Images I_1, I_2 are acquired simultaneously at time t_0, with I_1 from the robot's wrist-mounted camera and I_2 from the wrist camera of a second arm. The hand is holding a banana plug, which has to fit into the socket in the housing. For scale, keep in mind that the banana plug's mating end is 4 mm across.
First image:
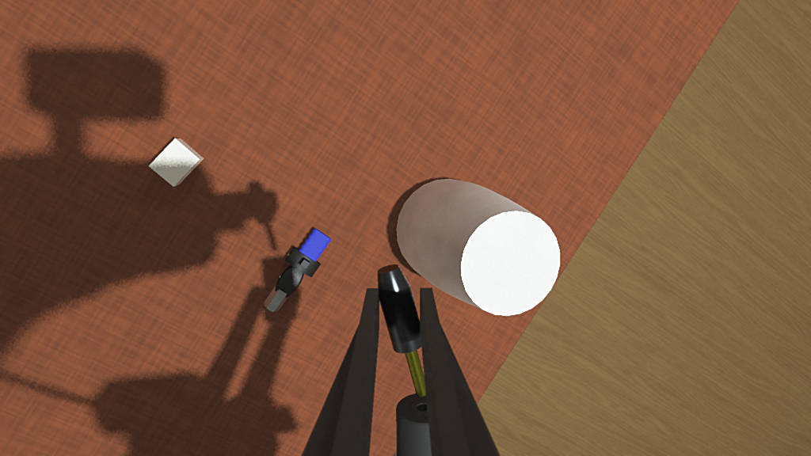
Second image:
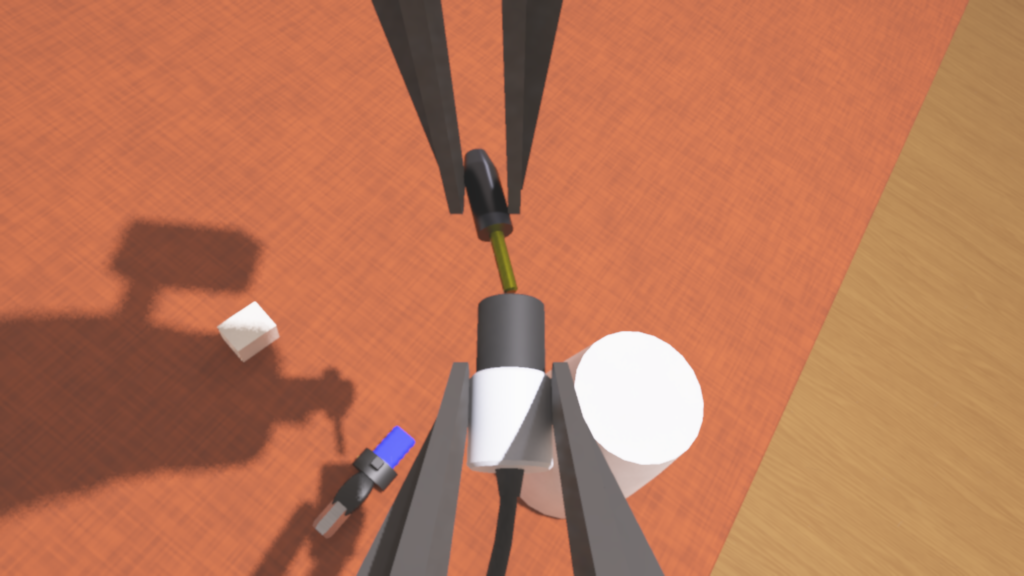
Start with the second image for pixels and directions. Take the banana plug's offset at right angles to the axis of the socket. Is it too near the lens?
No
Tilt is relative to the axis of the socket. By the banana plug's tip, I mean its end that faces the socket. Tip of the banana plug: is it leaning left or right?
Right.
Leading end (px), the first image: [422, 394]
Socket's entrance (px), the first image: [423, 407]
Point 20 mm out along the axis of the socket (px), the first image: [423, 350]
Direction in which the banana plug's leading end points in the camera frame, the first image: [0.25, 0.94, 0.24]
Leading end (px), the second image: [511, 292]
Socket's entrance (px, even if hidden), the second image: [511, 305]
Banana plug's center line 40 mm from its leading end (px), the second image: [478, 165]
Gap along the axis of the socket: 4.0 mm
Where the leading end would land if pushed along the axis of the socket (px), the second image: [511, 306]
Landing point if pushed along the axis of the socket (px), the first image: [422, 405]
